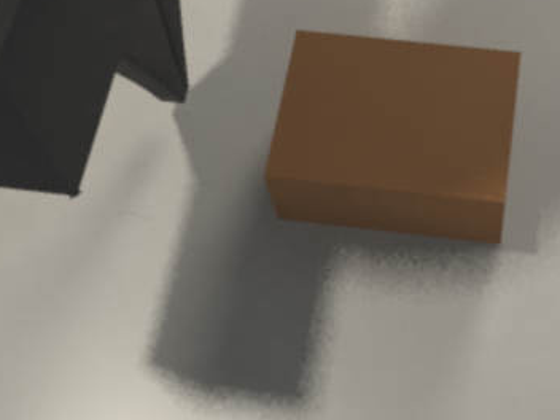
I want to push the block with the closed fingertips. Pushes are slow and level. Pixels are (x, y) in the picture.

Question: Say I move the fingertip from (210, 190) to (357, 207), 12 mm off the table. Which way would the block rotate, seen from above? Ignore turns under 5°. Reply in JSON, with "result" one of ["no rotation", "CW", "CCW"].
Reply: {"result": "CCW"}
